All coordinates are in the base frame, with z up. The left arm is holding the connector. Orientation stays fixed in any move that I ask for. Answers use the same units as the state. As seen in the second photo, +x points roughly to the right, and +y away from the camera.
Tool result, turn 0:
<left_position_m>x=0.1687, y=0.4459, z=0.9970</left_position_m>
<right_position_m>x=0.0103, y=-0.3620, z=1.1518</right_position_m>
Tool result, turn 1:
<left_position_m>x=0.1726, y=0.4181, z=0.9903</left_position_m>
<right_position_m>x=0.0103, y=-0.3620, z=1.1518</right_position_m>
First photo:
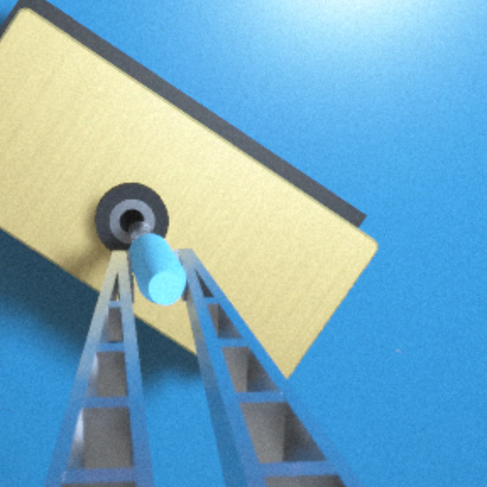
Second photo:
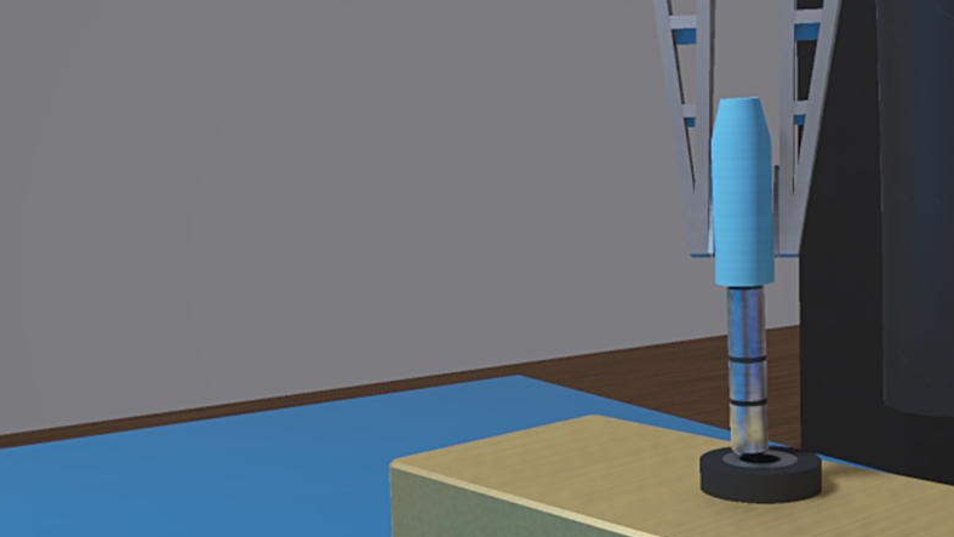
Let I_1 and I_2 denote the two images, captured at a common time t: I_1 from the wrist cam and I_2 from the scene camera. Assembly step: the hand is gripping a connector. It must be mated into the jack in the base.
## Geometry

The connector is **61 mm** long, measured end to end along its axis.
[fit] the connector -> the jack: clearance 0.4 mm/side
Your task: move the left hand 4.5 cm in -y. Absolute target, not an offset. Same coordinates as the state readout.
x=0.1726, y=0.3731, z=0.9903

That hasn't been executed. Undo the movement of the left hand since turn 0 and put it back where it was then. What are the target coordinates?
x=0.1687, y=0.4459, z=0.9970

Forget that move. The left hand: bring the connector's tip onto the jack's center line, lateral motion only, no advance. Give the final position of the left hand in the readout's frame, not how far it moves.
x=0.1740, y=0.4149, z=0.9903
